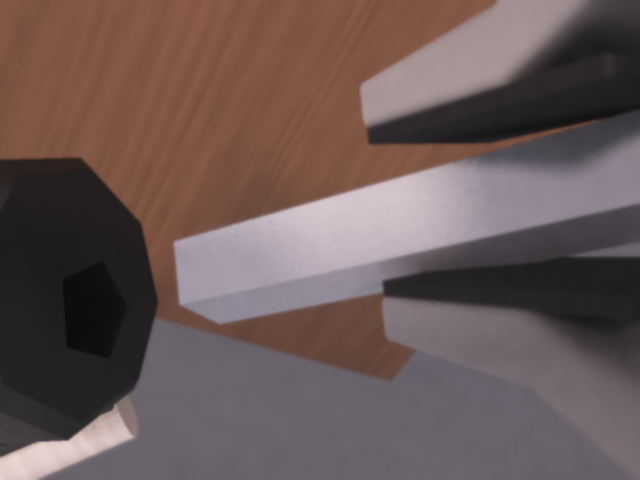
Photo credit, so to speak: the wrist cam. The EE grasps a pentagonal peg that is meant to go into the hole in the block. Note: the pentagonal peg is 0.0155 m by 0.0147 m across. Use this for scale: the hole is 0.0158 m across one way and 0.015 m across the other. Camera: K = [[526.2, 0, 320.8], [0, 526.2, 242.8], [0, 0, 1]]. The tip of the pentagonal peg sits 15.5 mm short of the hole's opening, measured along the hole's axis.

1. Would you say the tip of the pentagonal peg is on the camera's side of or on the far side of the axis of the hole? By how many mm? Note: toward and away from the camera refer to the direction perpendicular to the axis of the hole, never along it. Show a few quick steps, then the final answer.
Tip at [204, 275], hole at [95, 310]
Gap along the axis ≈ 15.5 mm
Pushed straight in, it lands at [120, 286]
Its miss has a component of 26.9 px away from the camera
Scale that way ≈ 4.01 px/mm
Offset = 26.9 / 4.01 = 6.7 mm
Answer: far side, 6.7 mm
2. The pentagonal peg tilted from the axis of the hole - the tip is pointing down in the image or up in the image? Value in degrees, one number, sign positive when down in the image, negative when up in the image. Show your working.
Tip at [204, 275]
50 mm back along its center line: [532, 196]
If it were straight, that would be at [536, 234]
The difference has a component of 35.0 px up in the image
At about 7.72 px/mm, that's 35.0 / 7.72 = 4.5 mm
Its tail end leans asin(4.5 / 50) = 5° that way, so its tip points down in the image
Answer: 5
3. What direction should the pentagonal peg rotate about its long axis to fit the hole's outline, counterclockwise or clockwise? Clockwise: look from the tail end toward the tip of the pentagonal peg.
counterclockwise
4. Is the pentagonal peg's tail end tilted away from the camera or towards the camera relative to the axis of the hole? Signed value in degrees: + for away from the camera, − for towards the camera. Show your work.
If it were straight, the pentagonal peg would be seen about 63° from end-on
It's seen about 53° from end-on
Its tail end leans 63 - 53 = 10° towards the camera, so its tip points away from the camera
Answer: -10
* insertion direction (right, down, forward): [-0.96, 0.13, 0.24]
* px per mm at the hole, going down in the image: 6.5
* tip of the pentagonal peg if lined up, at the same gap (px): [185, 300]
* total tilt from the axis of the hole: 11 deg
